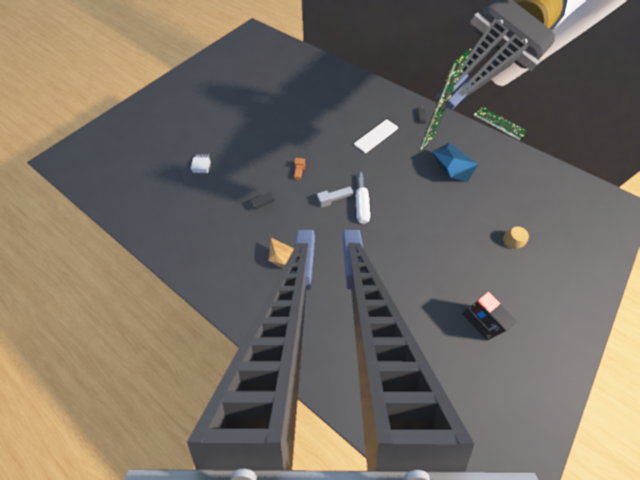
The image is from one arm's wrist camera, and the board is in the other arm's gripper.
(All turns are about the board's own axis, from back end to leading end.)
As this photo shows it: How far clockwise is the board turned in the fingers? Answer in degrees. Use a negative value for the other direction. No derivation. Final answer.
-14
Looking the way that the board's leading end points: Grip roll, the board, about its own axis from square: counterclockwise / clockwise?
clockwise
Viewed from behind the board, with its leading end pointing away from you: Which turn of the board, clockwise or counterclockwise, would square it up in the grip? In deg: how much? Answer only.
counterclockwise, 14°
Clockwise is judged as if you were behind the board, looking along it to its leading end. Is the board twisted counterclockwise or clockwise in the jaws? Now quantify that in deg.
clockwise, 14°
